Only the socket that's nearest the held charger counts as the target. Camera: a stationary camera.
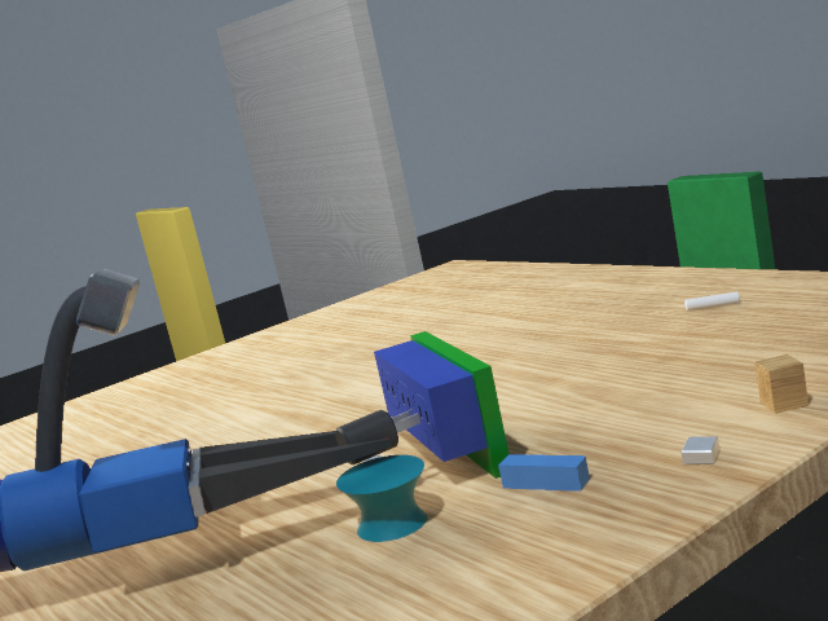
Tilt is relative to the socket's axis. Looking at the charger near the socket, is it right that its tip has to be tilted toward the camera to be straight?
Yes
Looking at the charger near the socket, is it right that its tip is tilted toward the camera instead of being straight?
No
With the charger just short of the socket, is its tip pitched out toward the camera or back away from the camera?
Back away from the camera
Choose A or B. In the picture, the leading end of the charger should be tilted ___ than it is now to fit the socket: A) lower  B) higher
A
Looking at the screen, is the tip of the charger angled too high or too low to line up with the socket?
Too high
